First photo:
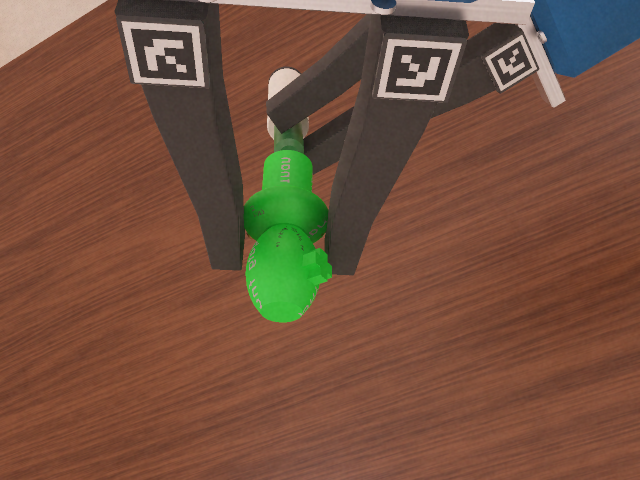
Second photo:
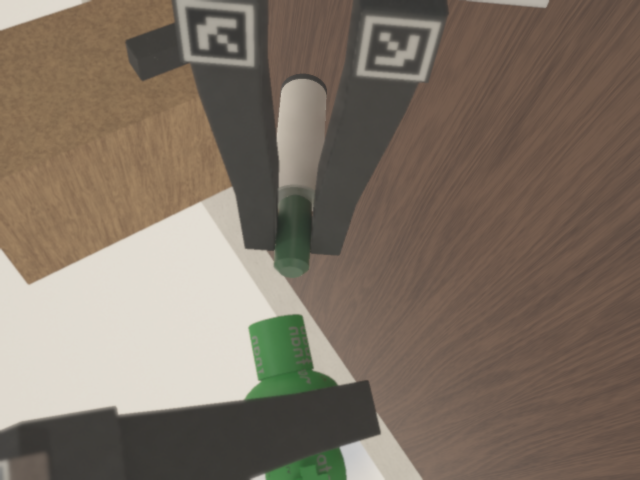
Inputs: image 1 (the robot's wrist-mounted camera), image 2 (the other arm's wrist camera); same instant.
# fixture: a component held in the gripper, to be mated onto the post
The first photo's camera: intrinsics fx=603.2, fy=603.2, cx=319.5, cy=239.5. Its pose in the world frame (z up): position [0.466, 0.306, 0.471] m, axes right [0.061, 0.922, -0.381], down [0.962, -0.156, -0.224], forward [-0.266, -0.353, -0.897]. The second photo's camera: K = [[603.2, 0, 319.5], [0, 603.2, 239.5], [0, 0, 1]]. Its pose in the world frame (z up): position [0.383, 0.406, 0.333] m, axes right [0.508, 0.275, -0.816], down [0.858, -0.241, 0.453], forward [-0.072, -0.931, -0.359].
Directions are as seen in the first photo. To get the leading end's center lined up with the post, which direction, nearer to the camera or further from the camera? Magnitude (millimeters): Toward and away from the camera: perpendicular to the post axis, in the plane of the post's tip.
4 mm further

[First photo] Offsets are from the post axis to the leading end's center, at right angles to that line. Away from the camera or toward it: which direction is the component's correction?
Away from the camera.

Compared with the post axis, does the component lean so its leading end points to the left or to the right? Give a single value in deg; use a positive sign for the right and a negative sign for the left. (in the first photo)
3

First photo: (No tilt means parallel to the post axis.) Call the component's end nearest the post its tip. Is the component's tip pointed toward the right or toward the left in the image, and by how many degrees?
Toward the right, 3°

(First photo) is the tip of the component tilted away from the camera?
no

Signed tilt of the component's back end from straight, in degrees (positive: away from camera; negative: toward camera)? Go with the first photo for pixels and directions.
+21°
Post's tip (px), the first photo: (289, 154)
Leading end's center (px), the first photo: (288, 166)
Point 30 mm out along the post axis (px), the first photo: (290, 192)
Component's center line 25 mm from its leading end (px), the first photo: (285, 222)
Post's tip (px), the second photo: (290, 272)
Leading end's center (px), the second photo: (275, 321)
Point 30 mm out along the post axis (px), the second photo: (284, 361)
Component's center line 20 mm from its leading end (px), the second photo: (288, 386)
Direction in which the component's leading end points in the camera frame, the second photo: [-0.21, -0.94, 0.26]
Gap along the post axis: 18 mm
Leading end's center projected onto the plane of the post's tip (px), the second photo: (279, 269)
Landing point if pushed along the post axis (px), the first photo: (287, 145)
